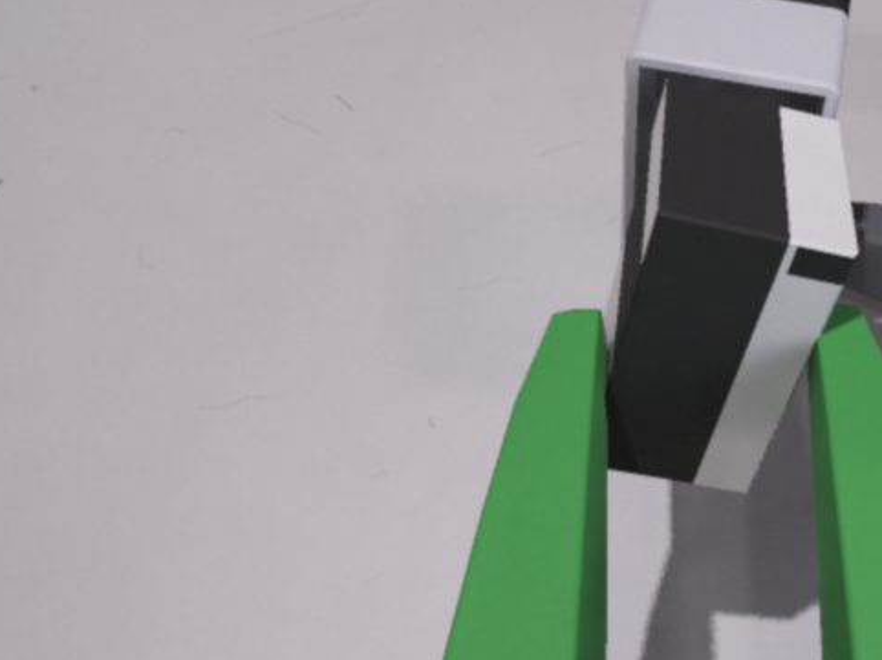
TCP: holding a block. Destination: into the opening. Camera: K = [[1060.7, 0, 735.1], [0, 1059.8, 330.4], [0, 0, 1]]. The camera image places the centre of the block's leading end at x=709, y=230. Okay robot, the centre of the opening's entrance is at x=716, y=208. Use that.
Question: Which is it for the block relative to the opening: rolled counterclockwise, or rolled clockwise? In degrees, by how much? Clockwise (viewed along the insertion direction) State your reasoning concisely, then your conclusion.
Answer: Across its leading end, its midline runs from x=630, y=213 to x=786, y=247
Matched to the opening, that would run from x=629, y=224 to x=789, y=236
So it's rolled about 9° clockwise
Answer: Clockwise, 9°
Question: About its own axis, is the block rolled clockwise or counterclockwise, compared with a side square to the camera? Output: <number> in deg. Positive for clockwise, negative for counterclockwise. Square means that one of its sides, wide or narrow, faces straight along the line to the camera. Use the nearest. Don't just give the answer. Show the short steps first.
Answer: Across its leading end, its midline runs from x=630, y=213 to x=786, y=247
Square to the camera, that would run from x=629, y=229 to x=790, y=231
So it's rolled about 14° clockwise
Answer: 14
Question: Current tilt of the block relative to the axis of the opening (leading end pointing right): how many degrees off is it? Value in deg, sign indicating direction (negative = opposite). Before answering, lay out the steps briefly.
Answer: Leading end at x=709, y=230
20 mm back along its center line: x=708, y=361
If it were straight, that would be at x=679, y=376
The difference has a component of 24.9 px right
At about 10.57 px/mm, that's 24.9 / 10.57 = 2.4 mm
Its rear end leans asin(2.4 / 20) = 7° that way, so its leading end points left
Answer: -7
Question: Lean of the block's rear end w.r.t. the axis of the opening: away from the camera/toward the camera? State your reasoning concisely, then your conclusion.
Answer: Leading end at x=709, y=230
20 mm back along its center line: x=708, y=361
If it were straight, that would be at x=679, y=376
The difference has a component of 18.2 px toward the camera
At about 6.38 px/mm, that's 18.2 / 6.38 = 2.9 mm
Its rear end leans asin(2.9 / 20) = 8° that way, so its leading end points away from the camera
Answer: Toward
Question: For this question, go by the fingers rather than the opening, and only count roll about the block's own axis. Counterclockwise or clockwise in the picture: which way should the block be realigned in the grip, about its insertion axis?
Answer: counterclockwise
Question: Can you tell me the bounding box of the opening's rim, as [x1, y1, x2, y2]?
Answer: [630, 65, 826, 322]
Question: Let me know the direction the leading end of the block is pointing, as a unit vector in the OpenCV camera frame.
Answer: [-0.01, -0.68, 0.73]
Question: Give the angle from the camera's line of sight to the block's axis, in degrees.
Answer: 38°
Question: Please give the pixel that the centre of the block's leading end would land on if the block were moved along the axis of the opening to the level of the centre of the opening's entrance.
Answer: x=714, y=208
